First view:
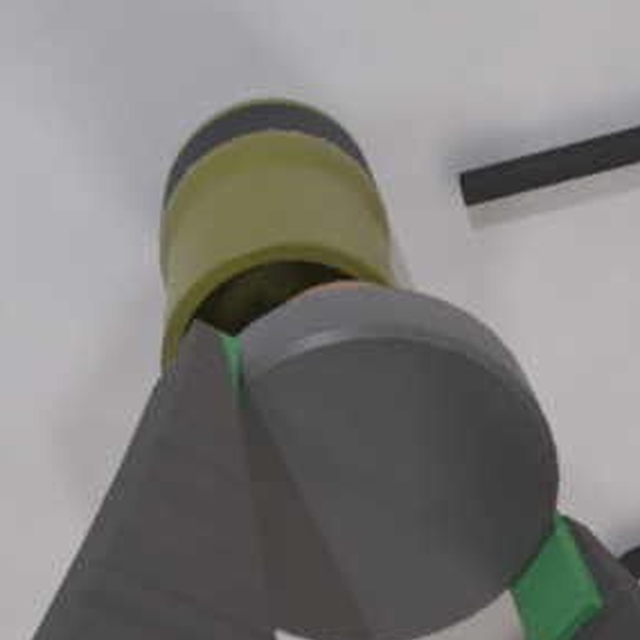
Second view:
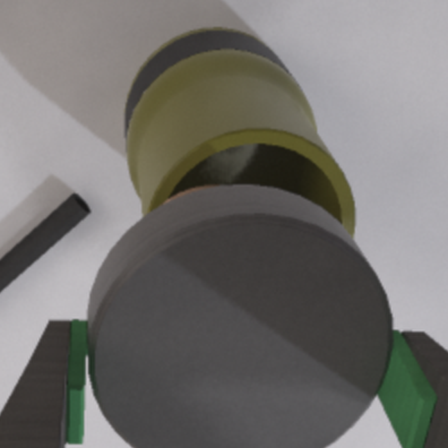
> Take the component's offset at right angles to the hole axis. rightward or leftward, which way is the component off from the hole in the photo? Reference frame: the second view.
leftward
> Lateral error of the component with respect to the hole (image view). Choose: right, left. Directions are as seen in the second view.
Left
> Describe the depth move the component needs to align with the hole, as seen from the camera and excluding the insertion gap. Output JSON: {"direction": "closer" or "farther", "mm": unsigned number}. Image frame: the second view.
{"direction": "closer", "mm": 1.4}
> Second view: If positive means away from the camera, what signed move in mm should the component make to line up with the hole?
-1.4 mm
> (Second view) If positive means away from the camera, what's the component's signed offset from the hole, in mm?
+1.4 mm
